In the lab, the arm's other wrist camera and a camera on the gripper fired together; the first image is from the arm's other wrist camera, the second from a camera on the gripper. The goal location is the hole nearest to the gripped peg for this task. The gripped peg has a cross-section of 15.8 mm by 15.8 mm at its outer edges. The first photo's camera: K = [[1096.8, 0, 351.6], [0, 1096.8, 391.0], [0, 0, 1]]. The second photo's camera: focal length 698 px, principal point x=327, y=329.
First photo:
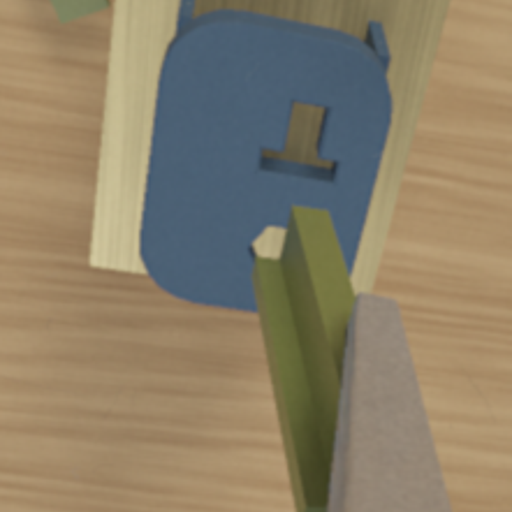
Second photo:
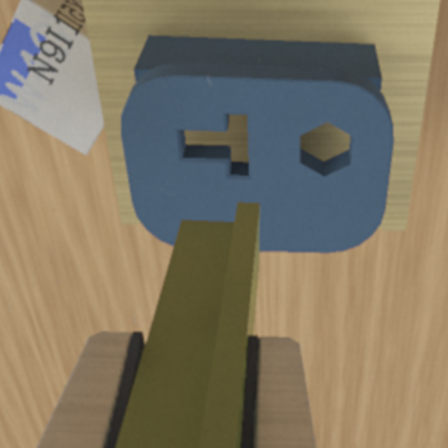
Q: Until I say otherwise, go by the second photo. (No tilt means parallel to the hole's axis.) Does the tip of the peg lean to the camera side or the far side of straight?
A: It leans to the far side, by 6°.
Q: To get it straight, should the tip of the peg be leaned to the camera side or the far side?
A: Lean it 6° to the camera side.
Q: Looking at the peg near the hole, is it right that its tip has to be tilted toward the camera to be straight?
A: Yes
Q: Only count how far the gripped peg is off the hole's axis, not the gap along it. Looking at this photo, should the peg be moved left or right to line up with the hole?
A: It should be moved left.
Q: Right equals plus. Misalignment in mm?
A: 5 mm
